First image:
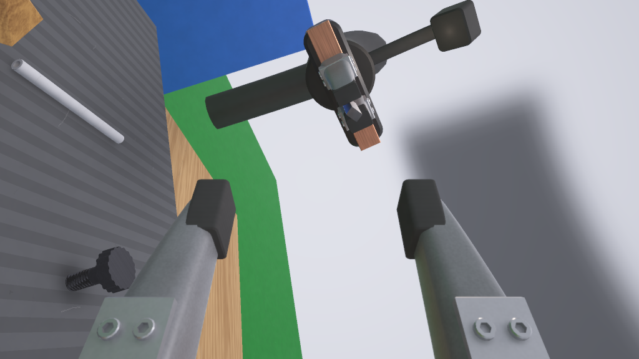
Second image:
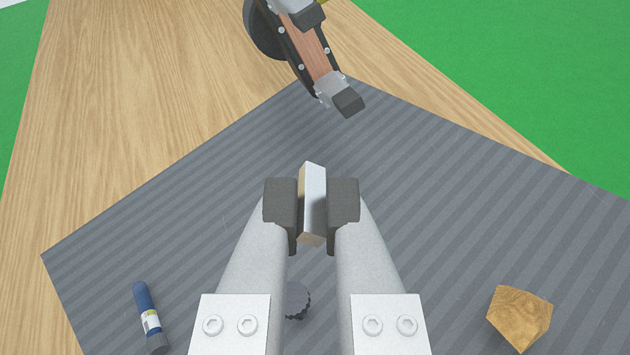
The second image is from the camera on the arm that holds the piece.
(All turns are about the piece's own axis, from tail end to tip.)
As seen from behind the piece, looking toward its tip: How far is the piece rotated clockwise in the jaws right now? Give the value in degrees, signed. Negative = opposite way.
29
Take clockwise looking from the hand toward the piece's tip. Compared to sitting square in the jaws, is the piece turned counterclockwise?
no
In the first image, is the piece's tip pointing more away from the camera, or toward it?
toward
